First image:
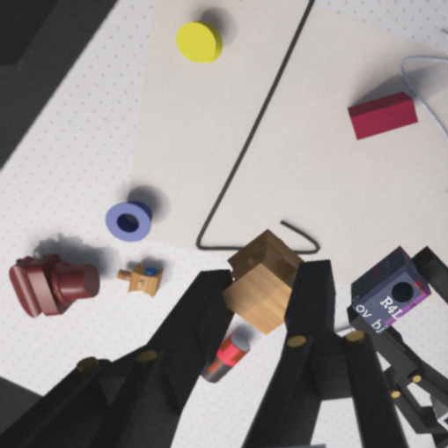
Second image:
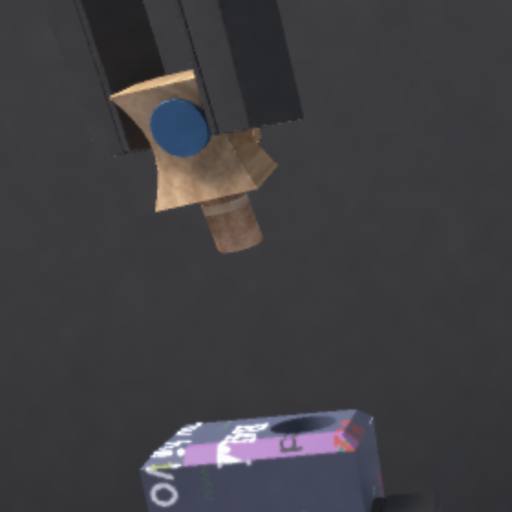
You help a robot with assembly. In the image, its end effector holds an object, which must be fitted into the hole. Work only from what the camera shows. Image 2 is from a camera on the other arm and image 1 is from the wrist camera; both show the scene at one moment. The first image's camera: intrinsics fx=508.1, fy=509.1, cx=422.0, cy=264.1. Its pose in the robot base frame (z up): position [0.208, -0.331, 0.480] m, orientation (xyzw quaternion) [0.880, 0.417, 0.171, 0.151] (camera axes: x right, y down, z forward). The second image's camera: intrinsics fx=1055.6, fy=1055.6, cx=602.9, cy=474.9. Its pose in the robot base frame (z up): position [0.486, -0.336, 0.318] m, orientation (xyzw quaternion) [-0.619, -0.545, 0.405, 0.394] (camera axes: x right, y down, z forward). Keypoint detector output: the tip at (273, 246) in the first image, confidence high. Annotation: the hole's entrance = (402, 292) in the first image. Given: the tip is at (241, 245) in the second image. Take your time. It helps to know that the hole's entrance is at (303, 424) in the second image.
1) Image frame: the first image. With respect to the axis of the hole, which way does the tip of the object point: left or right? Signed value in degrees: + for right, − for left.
-1
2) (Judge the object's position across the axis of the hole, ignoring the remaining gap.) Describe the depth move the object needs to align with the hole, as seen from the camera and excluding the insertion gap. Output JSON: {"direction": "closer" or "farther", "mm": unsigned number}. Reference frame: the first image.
{"direction": "farther", "mm": 32.5}
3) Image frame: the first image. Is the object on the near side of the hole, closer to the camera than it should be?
Yes
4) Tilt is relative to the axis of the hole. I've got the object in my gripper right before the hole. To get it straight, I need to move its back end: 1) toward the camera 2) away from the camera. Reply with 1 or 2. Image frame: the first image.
1
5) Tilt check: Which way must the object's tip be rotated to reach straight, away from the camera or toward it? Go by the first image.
The tip must be rotated 13° away from the camera.
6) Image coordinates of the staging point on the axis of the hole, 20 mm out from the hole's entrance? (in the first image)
(407, 311)
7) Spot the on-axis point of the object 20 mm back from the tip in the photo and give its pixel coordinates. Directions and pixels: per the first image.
(268, 276)
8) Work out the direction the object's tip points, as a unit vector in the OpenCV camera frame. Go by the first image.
[-0.14, -0.57, 0.81]
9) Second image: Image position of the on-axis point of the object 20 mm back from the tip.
(206, 150)
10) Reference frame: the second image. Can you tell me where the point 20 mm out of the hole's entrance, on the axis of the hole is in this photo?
(283, 304)
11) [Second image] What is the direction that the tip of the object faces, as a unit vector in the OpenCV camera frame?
[0.19, 0.86, 0.48]
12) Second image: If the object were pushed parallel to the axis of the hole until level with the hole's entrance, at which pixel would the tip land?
(262, 361)
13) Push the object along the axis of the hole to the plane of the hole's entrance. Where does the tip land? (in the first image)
(280, 226)
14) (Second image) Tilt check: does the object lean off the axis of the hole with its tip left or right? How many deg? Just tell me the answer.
10 degrees right
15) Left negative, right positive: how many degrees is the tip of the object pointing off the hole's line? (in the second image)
10°
